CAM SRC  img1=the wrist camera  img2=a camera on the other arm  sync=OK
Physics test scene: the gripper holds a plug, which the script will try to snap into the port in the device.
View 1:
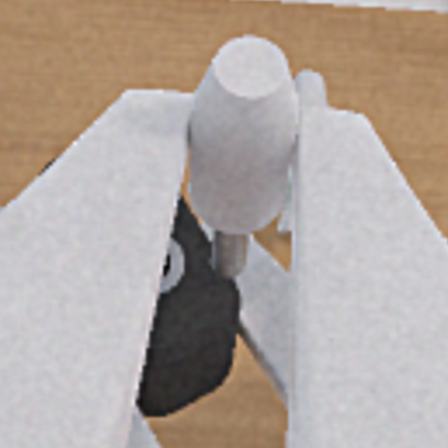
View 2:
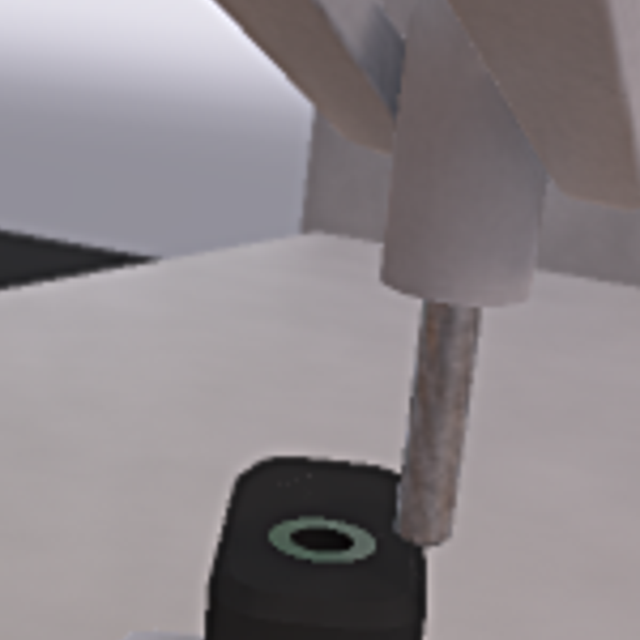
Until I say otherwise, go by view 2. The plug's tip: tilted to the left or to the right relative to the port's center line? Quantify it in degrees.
0°

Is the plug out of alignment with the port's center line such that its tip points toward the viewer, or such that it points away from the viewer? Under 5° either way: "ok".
ok

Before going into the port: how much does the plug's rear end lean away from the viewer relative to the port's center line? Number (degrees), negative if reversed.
0

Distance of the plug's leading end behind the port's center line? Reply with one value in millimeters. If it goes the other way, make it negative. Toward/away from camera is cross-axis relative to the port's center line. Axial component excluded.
-5
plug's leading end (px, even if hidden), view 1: (228, 264)
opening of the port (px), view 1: (150, 263)
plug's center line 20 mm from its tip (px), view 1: (237, 181)
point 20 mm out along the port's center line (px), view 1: (150, 182)
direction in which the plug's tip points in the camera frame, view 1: [-0.09, 0.57, 0.82]
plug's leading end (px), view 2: (422, 539)
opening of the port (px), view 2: (322, 540)
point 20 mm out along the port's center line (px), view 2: (350, 273)
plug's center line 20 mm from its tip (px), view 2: (458, 255)
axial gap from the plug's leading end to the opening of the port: 3 mm
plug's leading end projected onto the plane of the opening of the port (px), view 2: (416, 582)
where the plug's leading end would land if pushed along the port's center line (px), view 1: (226, 276)
